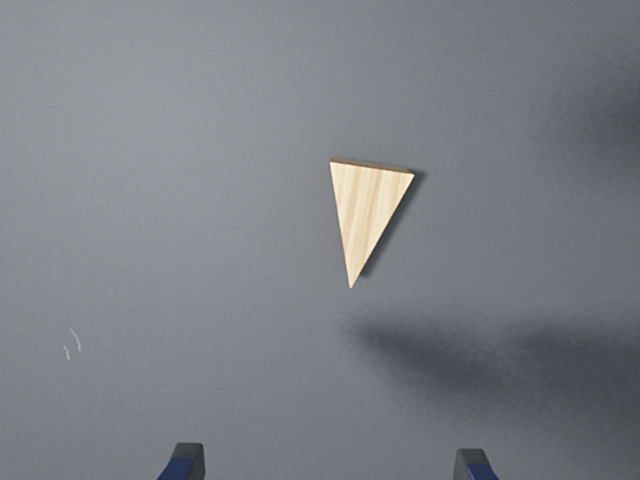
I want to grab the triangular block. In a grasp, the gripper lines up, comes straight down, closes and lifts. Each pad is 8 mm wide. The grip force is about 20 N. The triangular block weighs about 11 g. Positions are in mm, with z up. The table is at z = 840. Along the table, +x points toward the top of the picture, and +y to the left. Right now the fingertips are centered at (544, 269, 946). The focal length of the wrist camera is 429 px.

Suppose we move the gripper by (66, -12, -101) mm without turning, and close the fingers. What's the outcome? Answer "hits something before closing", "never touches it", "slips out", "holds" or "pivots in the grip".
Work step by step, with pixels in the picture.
Open fingertips: (279, 164) and (430, 166)
Their height above the table: 5 mm
Way in: clear.
The fingers overlap it by 14 mm from their tips.
Width at the pads: 34 mm
Once gripped, the pads press on it head-on.
Weight: about 11 g
Center of mass: (362, 206), 17 mm horizontally from the middle of where it's gripped
The pads can hold that.
Answer: holds

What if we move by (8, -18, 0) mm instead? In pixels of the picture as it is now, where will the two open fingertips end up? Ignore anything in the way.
(269, 435) and (524, 441)

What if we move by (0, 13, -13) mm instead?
(174, 424) and (398, 428)

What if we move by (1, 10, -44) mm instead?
(208, 361) and (391, 365)
